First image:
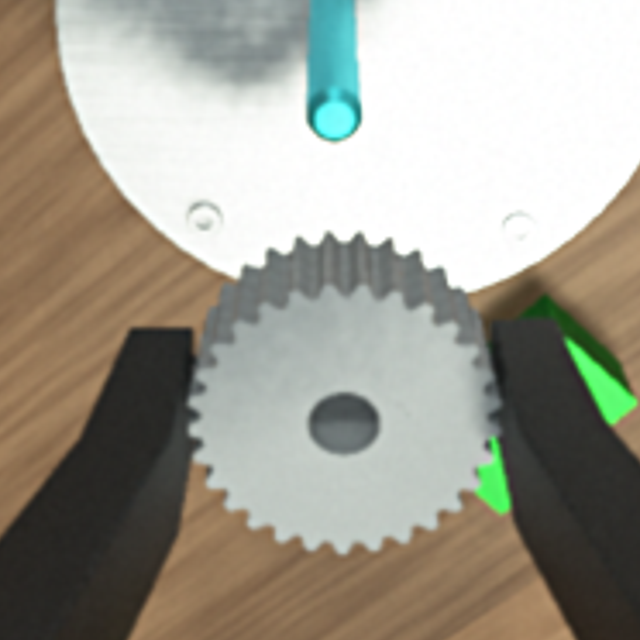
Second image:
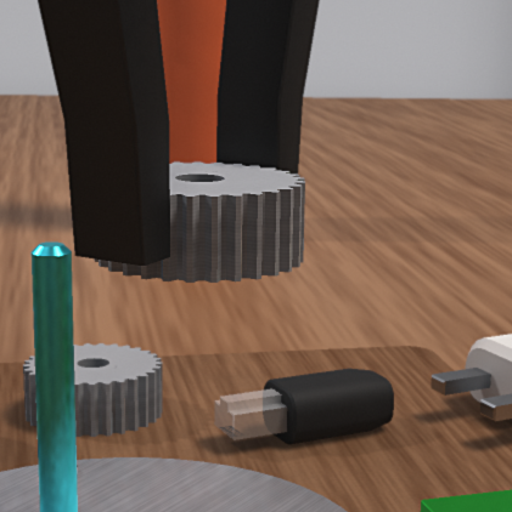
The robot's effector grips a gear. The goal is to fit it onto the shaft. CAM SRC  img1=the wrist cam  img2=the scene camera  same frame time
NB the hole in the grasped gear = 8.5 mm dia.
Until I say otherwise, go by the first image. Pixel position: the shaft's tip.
[334, 120]

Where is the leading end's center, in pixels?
[342, 357]

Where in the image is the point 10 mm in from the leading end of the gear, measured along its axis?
[343, 404]

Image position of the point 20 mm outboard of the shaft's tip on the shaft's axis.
[335, 190]

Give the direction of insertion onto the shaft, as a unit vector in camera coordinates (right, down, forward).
[0.00, -0.31, 0.95]

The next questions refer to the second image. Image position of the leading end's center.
[199, 257]

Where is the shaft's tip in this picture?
[51, 244]

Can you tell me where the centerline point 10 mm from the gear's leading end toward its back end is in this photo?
[199, 201]

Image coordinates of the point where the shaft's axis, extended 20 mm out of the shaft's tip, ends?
[48, 135]

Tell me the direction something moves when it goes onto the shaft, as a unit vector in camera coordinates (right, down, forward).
[-0.03, 0.96, 0.27]

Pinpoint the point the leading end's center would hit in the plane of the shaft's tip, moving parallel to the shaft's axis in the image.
[199, 265]

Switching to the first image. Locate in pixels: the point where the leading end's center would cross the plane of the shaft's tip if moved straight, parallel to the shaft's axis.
[342, 352]

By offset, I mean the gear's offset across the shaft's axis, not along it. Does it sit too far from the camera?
Yes.

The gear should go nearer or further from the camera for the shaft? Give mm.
Nearer, 31.5 mm.
